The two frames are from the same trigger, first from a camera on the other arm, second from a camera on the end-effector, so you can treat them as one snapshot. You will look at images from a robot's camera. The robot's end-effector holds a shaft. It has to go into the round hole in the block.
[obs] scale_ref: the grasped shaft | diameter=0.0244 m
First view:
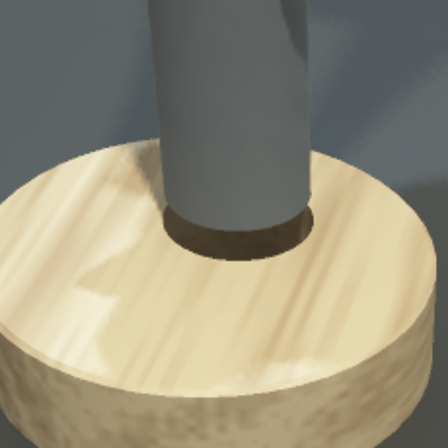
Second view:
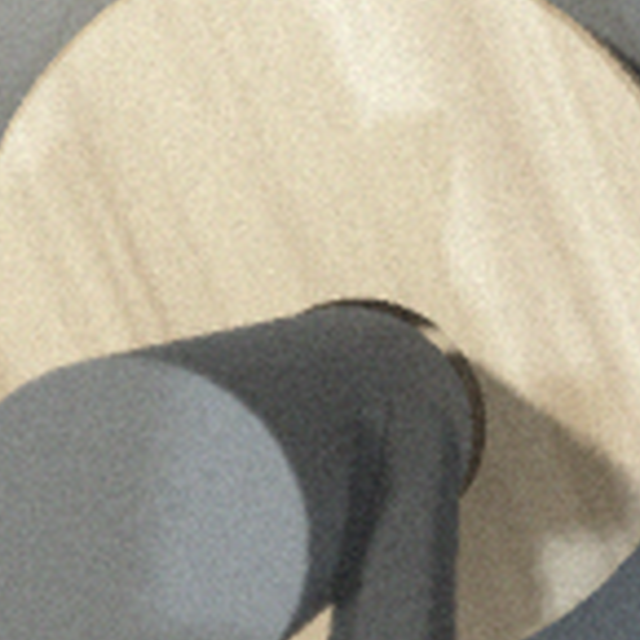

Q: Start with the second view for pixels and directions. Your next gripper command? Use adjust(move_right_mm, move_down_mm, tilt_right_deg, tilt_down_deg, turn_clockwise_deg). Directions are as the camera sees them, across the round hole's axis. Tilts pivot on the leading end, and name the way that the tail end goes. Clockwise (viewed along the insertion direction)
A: adjust(0.0, -0.2, 0, 0, 0)
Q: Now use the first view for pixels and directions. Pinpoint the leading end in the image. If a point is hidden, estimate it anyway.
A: [238, 191]
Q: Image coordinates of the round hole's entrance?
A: [238, 218]
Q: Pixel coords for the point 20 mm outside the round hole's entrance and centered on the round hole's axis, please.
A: [233, 112]
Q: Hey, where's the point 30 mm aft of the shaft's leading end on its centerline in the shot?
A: [229, 23]
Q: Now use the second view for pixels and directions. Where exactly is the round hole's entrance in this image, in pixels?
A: [361, 422]
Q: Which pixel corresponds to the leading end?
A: [348, 430]
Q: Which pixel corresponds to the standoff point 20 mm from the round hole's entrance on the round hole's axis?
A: [311, 446]
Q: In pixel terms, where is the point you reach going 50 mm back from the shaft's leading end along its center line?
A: [193, 505]
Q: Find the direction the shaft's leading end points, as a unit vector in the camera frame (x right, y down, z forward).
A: [0.00, -0.13, 0.99]
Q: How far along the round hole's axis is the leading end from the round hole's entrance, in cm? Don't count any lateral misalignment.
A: 0.5 cm
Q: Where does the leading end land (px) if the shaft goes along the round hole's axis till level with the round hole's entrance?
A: [361, 424]
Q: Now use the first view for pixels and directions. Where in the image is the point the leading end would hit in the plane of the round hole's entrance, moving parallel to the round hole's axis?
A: [239, 218]
